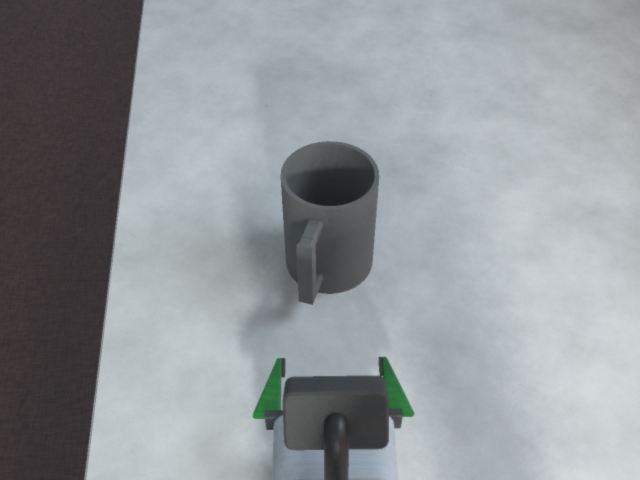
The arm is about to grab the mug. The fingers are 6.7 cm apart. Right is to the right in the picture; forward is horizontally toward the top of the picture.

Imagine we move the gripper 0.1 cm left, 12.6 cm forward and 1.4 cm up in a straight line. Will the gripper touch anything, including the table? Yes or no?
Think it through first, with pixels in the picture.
Path of the gripper's tip: (331, 358) to (328, 217)
Height above the table: 4.3 cm to 5.7 cm
After 11.1 cm, the body of the gripper hits the mug at (312, 284).
Answer: Yes
